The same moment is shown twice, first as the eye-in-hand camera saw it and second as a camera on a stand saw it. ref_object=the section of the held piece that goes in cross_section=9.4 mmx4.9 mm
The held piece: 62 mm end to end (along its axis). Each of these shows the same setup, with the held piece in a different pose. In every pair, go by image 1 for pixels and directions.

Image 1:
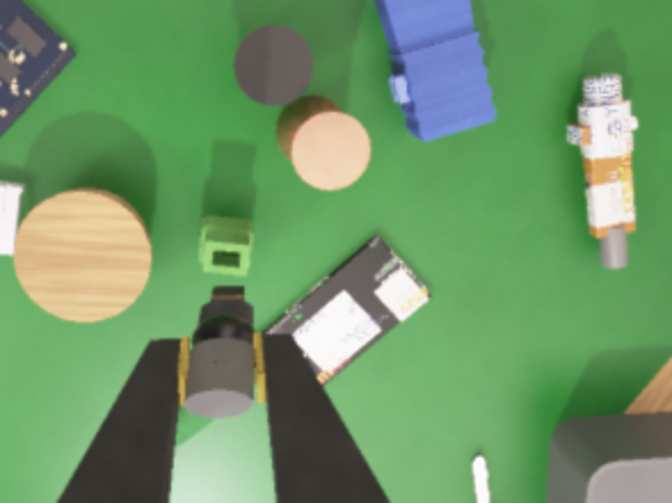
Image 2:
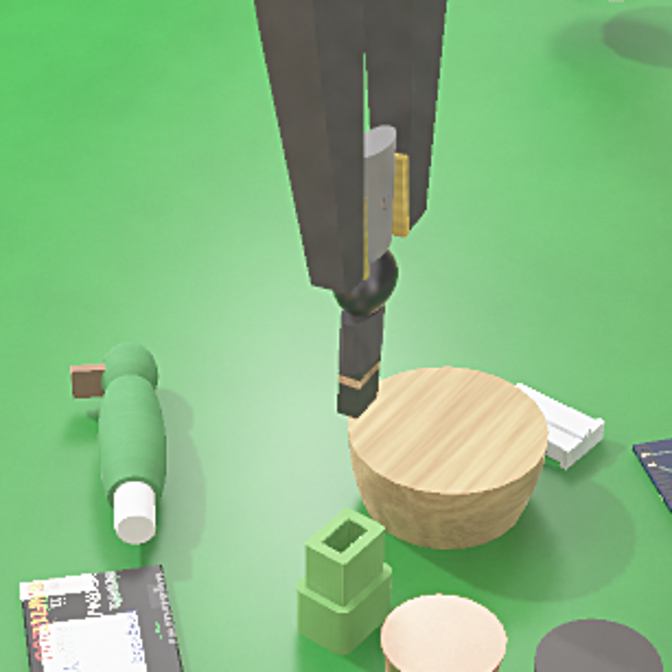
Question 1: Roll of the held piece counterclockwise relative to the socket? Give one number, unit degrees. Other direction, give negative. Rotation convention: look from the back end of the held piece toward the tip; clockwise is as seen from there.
9
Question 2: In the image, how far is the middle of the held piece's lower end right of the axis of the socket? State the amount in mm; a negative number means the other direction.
0
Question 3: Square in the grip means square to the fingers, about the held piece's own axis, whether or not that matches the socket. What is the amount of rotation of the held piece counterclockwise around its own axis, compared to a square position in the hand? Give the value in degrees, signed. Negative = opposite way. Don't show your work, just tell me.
0
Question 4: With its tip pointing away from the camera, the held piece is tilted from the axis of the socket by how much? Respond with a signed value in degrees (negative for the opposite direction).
0
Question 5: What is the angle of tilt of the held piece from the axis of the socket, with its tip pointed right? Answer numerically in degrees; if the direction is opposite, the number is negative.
3
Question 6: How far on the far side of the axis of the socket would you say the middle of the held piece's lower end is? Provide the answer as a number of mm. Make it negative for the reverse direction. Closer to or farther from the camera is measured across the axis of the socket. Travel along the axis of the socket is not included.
-2
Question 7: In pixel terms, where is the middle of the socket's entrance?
(226, 258)
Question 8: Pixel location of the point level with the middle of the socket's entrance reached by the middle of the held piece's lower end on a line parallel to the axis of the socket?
(227, 252)

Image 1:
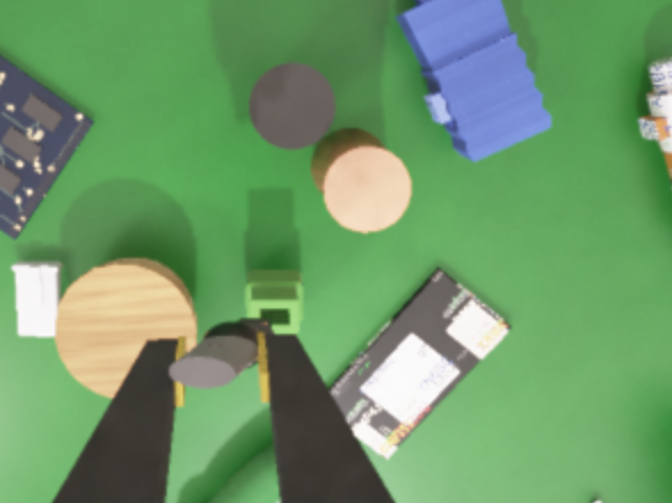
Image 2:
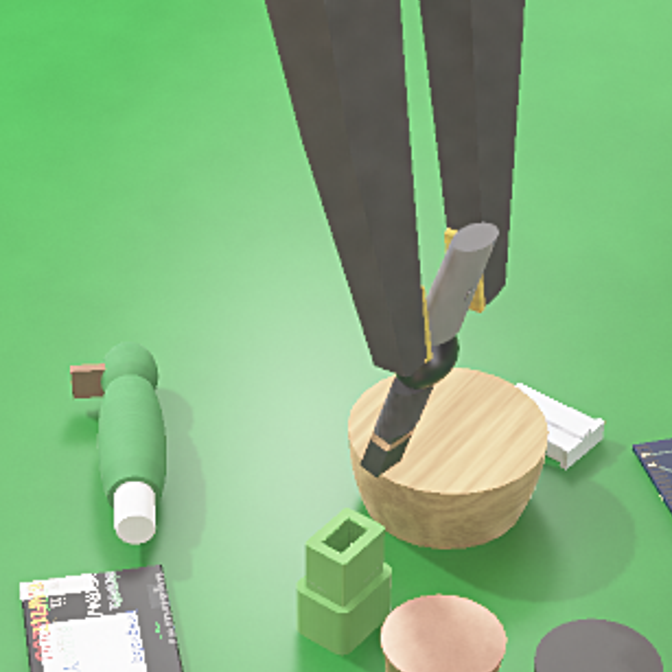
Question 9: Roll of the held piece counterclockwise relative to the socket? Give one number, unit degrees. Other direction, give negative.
0
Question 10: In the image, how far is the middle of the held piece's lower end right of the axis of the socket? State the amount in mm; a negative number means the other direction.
-5
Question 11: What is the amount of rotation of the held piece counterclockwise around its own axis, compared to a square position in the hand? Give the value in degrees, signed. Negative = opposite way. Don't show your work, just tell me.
-2
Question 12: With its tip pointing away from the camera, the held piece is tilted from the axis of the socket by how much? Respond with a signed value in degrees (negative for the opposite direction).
13
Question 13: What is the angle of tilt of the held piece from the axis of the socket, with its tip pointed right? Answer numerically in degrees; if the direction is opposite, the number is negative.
9
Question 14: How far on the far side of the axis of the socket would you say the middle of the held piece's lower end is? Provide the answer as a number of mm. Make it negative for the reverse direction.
-5
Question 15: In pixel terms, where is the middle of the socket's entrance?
(274, 317)
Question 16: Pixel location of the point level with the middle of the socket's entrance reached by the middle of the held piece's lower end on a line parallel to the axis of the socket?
(258, 302)
